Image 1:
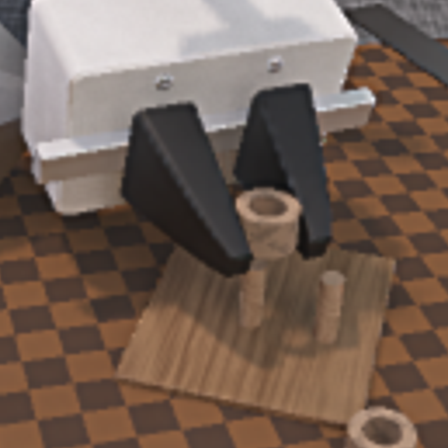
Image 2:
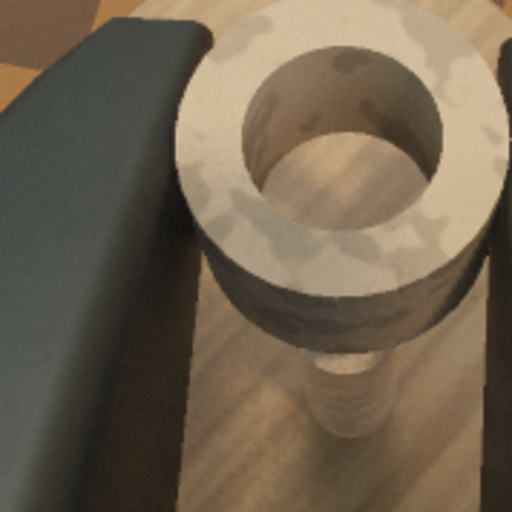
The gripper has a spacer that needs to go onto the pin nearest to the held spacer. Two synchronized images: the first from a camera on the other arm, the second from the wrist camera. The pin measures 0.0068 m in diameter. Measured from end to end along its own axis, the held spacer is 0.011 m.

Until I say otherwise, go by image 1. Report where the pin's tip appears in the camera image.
(255, 263)
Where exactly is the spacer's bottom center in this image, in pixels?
(264, 241)
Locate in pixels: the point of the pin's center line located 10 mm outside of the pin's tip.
(258, 234)
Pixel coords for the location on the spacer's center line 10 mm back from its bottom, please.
(267, 210)
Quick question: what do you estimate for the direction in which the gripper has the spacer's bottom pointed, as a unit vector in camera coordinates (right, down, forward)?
[-0.06, 0.81, 0.59]
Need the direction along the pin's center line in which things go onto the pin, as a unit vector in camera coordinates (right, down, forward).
[-0.06, 0.81, 0.59]
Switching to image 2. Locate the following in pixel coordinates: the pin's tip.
(346, 323)
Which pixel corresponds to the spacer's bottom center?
(346, 213)
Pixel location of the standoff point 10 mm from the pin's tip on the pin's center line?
(342, 275)
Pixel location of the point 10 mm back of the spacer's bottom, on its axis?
(342, 147)
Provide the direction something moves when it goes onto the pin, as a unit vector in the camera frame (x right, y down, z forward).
[0.01, 0.43, 0.90]
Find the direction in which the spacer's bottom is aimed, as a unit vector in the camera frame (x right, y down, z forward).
[0.01, 0.43, 0.90]
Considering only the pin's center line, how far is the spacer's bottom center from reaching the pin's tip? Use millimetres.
10.0 mm
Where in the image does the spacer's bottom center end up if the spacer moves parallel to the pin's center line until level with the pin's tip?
(348, 267)
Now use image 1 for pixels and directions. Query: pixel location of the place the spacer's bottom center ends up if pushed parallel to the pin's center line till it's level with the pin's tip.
(261, 271)
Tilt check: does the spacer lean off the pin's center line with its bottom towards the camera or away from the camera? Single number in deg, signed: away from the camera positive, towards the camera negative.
0
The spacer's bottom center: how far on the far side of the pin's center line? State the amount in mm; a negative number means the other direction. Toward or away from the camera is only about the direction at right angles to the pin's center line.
-3.3
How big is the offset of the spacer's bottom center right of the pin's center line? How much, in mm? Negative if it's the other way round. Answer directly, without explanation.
1.9
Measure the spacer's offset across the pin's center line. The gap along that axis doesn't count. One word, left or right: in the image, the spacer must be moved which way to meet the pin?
left
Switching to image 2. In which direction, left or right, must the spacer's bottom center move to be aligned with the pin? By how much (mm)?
left, 0.4 mm
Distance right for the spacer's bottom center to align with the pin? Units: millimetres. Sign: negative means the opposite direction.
-0.4
